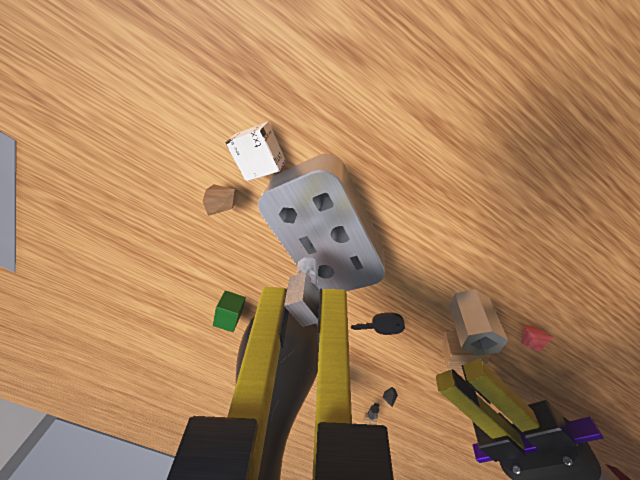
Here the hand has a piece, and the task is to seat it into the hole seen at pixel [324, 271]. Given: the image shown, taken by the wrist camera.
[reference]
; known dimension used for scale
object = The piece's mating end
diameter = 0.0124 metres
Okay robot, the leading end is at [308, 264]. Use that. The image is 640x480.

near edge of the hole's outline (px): [326, 265]
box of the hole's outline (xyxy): [315, 264, 334, 278]
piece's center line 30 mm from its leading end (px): [303, 303]
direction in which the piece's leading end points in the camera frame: [0.04, -0.60, 0.80]
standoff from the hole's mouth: 16.9 mm
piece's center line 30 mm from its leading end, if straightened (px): [298, 303]
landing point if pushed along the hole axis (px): [312, 247]

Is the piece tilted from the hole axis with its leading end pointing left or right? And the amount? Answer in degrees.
left, 5°

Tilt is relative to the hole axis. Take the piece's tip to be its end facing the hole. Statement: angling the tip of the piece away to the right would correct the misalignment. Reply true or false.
true

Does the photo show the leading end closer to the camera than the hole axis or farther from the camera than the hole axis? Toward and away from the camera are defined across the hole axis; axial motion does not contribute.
closer

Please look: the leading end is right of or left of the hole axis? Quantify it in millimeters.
left, 11.5 mm

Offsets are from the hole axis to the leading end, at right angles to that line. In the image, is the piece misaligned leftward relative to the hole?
Yes
